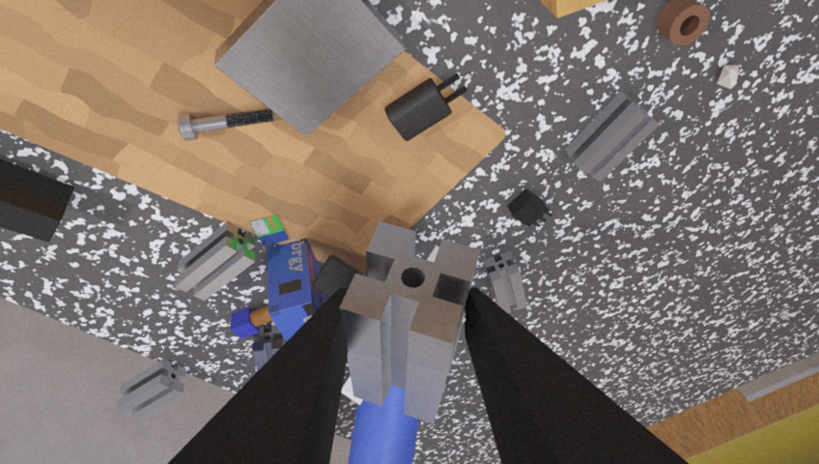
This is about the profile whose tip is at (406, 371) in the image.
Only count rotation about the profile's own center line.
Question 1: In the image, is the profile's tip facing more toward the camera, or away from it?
Away

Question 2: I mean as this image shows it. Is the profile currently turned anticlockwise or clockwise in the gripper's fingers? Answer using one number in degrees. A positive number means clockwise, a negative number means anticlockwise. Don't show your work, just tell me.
19.6
